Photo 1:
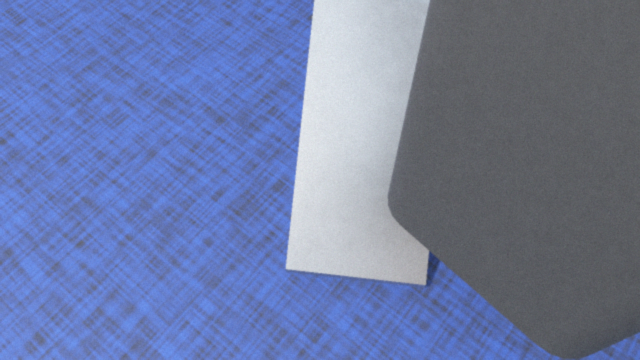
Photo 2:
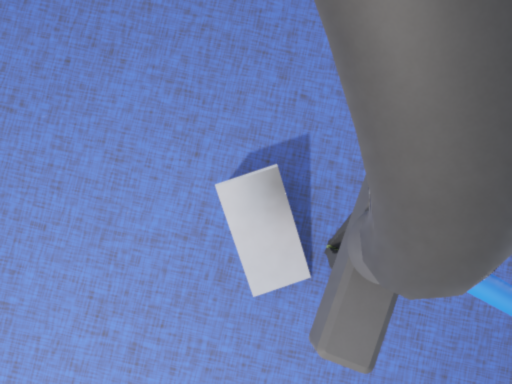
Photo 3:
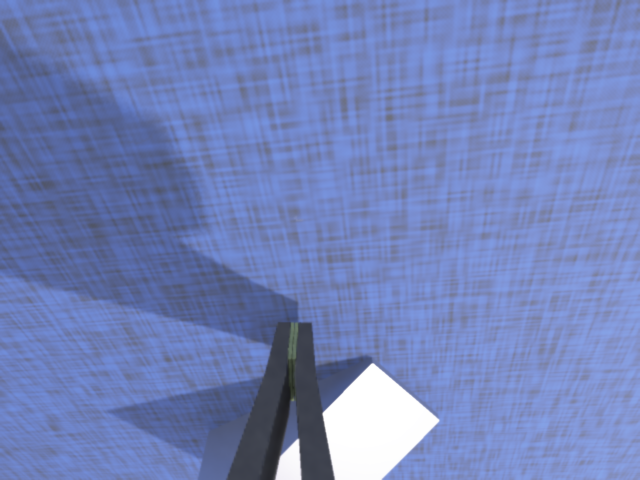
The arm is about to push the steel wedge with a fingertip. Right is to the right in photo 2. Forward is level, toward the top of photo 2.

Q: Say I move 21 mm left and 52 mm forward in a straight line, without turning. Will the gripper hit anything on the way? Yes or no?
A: No
